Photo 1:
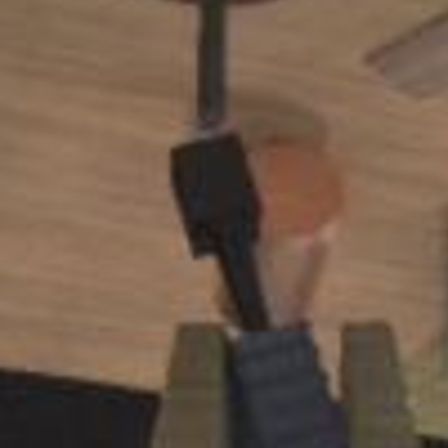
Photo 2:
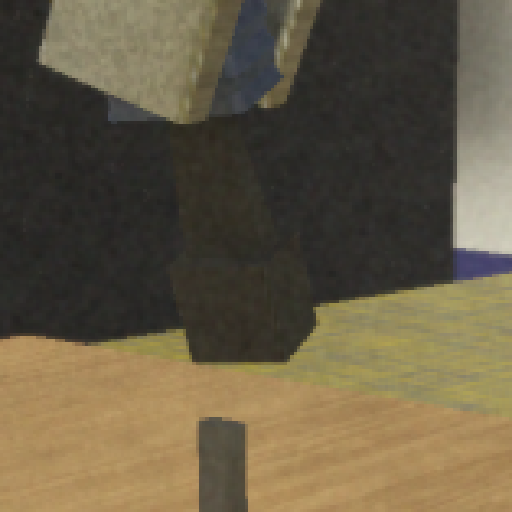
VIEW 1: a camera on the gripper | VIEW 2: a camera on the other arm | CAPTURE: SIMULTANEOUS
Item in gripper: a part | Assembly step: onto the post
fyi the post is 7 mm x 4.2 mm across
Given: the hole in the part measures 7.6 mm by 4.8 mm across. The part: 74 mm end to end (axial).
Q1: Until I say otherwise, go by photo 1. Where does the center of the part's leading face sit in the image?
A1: (203, 159)
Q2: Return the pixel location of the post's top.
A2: (210, 121)
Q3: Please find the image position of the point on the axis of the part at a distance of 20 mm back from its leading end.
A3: (239, 272)
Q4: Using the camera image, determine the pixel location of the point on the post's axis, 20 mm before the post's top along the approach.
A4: (208, 226)
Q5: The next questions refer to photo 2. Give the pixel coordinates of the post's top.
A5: (221, 423)
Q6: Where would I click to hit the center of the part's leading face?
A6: (255, 344)
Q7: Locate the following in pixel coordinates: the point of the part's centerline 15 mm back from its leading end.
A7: (229, 237)
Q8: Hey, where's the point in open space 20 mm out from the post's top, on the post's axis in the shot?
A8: (217, 270)
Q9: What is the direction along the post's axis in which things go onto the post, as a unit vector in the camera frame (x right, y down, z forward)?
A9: [0.00, 0.96, 0.29]
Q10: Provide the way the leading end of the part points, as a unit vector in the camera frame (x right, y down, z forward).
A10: [0.20, 0.84, 0.50]
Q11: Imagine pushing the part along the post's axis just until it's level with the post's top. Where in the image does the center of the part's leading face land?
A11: (257, 424)
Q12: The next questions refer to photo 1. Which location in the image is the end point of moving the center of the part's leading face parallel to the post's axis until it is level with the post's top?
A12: (204, 103)
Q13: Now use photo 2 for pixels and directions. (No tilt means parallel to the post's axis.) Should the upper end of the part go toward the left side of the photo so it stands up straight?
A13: No
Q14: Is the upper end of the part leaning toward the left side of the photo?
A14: Yes
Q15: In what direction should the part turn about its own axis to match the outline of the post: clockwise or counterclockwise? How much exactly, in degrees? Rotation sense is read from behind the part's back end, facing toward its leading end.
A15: Clockwise, 15°
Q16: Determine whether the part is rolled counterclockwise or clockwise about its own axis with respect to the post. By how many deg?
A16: Counterclockwise, 15°
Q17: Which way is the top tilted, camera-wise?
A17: Toward the camera.
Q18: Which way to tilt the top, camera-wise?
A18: Away from the camera.
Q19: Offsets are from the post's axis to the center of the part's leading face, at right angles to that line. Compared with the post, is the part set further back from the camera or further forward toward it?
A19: Further forward
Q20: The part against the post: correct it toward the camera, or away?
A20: away
